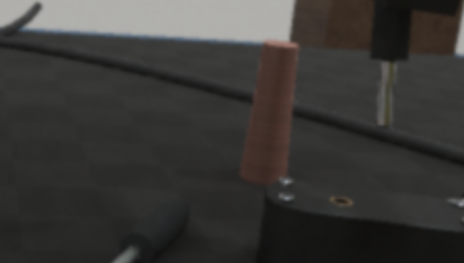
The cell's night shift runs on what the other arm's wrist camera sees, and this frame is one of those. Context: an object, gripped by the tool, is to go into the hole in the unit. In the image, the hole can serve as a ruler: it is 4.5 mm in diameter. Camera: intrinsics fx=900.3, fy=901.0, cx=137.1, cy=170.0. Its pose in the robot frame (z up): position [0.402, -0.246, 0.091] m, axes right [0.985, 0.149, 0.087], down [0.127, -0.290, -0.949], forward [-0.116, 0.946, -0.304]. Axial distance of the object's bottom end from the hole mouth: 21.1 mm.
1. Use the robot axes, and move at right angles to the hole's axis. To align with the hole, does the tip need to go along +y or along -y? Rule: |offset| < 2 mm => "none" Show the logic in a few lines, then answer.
Move right ≈ -7.6 mm, along [0.99, -0.13, 0.00]
Move to the far side ≈ -4.2 mm, along [0.13, 0.99, 0.00]
y: -7.6 × -0.13 + -4.2 × 0.99 = -3.2 mm
Answer: -y
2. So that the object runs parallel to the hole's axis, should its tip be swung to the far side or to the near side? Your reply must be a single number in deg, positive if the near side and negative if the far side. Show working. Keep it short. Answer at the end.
If it were straight, the object would be seen about 77° from end-on
It's seen about 85° from end-on
Its top leans 85 - 77 = 8° to the far side, so its tip points to the near side
Answer: -8
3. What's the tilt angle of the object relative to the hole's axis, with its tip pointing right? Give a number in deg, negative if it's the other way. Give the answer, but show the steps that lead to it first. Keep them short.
Tip at (383, 127)
30 mm back along its center line: (392, 13)
If it were straight, that would be at (403, 15)
The difference has a component of 10.4 px left
At about 3.97 px/mm, that's 10.4 / 3.97 = 2.6 mm
Its top leans asin(2.6 / 30) = 5° that way, so its tip points right
Answer: 5
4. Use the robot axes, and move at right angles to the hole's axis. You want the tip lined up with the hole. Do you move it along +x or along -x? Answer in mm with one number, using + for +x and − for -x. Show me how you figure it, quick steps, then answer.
Move right ≈ -7.6 mm, along [0.99, -0.13, 0.00]
Move to the far side ≈ -4.2 mm, along [0.13, 0.99, 0.00]
x: -7.6 × 0.99 + -4.2 × 0.13 = -8.1 mm
Answer: -8.1
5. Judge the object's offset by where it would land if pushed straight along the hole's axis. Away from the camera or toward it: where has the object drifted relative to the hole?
Away from it
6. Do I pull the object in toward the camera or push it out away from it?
Pull it in toward the camera, 4.2 mm.
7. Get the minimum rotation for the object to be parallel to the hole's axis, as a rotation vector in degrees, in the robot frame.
[9, 4, 0]
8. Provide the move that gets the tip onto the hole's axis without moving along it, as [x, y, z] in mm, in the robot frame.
[-8.1, -3.1, 0.0]
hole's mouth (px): (341, 201)
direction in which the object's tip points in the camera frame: [-0.04, 0.99, 0.14]
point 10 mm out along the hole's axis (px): (346, 166)
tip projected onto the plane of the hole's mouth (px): (370, 201)
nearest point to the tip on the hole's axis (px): (353, 126)
